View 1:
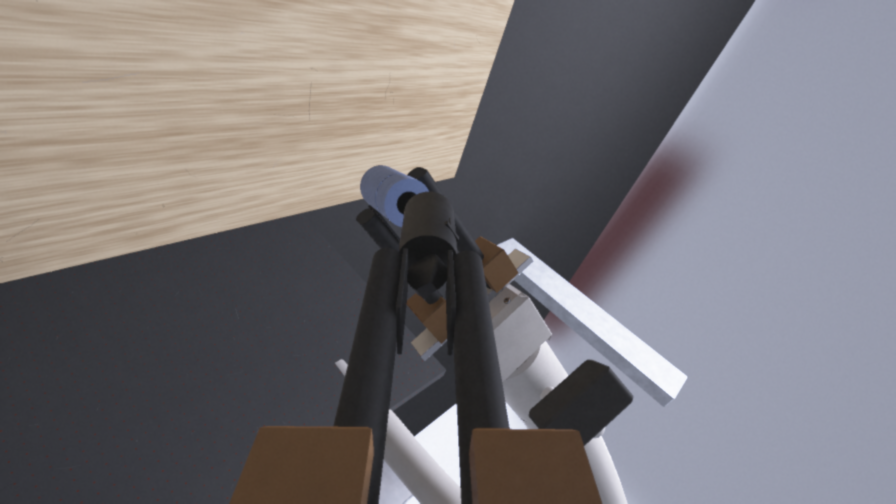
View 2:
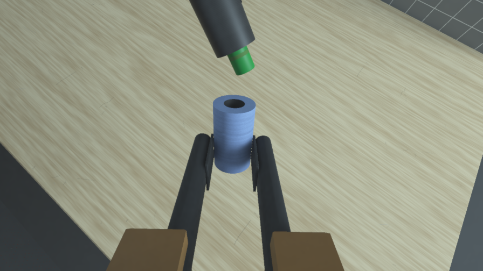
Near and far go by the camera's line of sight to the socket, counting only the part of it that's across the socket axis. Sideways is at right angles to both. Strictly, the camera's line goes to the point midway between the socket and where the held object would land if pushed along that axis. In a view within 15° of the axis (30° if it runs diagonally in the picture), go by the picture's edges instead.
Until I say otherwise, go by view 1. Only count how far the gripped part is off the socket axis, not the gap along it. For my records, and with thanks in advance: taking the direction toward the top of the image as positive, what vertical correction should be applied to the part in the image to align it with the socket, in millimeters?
-6.1 mm
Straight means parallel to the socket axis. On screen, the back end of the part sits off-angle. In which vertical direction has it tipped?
Down
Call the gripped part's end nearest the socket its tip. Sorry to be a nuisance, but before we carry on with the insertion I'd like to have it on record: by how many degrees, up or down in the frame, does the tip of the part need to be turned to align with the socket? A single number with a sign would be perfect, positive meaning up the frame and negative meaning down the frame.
-23.4°
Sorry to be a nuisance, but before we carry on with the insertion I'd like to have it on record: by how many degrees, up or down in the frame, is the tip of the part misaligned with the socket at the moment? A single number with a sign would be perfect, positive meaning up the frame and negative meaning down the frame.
+23.4°
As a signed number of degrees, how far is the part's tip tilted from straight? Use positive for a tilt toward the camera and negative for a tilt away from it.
-15.1°
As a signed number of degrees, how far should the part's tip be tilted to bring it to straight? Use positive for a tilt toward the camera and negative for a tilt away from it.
+15.1°
